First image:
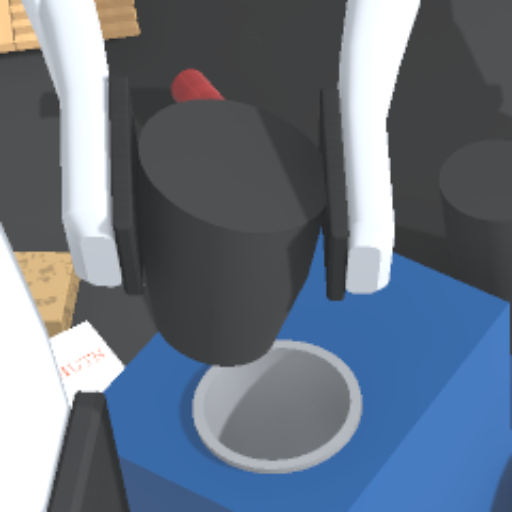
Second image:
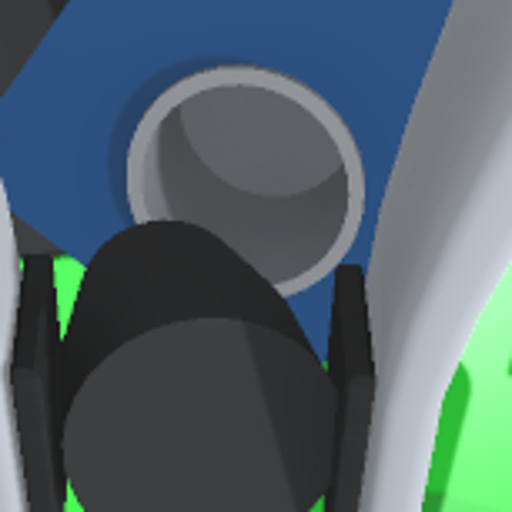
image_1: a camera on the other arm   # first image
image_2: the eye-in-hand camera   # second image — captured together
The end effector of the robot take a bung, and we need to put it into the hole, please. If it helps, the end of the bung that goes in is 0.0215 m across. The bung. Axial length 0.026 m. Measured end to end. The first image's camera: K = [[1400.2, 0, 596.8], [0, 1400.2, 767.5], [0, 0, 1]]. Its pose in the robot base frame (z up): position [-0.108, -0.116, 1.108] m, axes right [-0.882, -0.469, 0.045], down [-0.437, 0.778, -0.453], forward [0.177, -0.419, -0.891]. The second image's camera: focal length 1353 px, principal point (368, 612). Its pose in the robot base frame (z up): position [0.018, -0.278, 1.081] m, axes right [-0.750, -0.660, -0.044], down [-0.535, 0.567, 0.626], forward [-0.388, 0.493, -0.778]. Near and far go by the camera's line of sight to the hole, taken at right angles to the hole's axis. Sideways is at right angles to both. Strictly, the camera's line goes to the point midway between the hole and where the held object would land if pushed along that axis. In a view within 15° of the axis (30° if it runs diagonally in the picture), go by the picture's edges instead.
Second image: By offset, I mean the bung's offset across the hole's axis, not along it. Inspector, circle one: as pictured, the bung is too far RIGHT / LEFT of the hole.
Left

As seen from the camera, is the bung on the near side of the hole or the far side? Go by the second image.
far

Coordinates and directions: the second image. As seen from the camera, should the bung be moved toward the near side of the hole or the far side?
near

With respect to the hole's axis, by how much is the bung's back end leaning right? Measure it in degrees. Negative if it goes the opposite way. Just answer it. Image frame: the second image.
16
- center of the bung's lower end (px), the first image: (215, 321)
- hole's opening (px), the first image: (277, 402)
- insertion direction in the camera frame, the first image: [-0.05, 0.45, 0.89]
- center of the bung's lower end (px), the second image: (164, 301)
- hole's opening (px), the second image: (245, 190)
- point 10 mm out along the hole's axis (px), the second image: (233, 229)
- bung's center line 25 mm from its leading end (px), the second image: (204, 440)
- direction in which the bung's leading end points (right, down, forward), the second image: [-0.24, -0.62, 0.74]
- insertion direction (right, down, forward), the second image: [0.04, -0.63, 0.78]
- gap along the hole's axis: 20.5 mm
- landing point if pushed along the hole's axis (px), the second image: (195, 215)
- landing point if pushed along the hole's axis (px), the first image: (242, 422)

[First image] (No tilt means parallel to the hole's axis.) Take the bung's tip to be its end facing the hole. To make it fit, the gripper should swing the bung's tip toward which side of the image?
Right

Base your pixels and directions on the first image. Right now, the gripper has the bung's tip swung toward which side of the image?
Left
